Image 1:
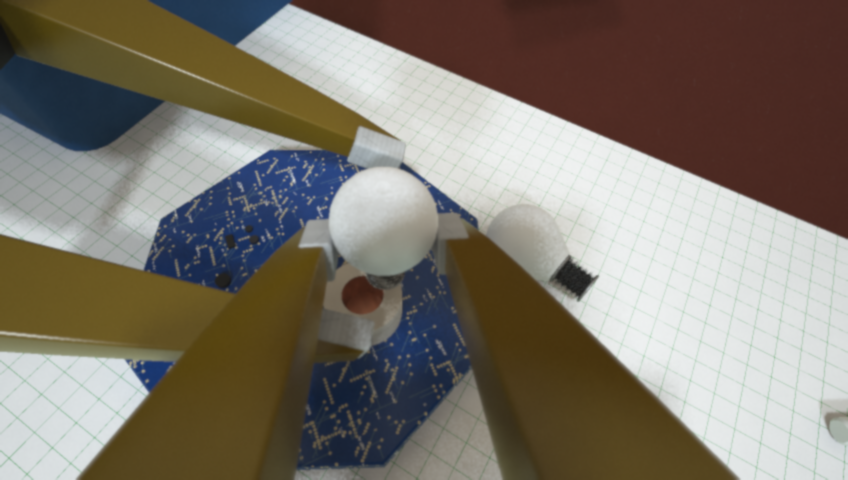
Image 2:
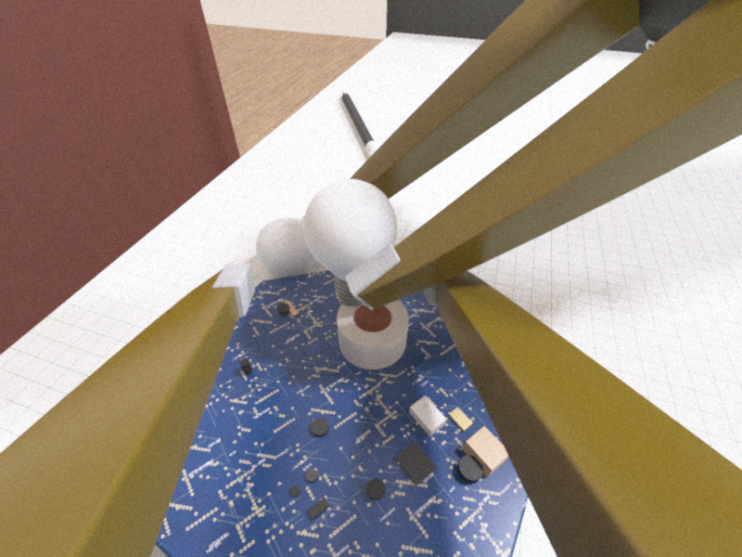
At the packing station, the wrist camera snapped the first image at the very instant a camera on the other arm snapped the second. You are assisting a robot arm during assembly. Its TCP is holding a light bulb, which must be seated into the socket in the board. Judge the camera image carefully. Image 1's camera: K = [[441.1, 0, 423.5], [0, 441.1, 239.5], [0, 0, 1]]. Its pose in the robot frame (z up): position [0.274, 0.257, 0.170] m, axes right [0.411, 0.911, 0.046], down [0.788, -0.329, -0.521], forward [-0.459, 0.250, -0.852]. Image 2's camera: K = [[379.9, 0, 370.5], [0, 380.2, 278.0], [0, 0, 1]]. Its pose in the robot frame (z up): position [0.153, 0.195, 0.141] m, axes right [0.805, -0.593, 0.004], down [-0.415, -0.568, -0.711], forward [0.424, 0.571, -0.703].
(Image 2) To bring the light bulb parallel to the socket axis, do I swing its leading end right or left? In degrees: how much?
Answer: 0°
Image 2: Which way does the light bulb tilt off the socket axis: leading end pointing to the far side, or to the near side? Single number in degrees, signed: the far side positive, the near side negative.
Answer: -1
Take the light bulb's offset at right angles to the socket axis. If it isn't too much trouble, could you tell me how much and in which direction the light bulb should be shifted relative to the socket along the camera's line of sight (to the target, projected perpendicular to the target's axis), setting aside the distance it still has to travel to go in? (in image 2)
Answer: 6.6 mm toward the camera
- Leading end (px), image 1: [385, 272]
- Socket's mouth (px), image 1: [362, 294]
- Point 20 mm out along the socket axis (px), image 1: [357, 267]
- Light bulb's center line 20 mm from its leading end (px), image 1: [384, 243]
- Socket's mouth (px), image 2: [372, 317]
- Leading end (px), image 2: [353, 295]
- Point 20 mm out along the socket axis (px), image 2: [373, 280]
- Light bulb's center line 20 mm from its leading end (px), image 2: [351, 255]
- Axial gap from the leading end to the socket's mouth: 5.5 mm
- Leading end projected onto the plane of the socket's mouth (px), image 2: [354, 304]
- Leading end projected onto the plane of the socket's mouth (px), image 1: [385, 279]
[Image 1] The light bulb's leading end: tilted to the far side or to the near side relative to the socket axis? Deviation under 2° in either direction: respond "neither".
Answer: neither
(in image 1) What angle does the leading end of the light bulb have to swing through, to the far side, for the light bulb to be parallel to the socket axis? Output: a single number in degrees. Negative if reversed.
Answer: 0
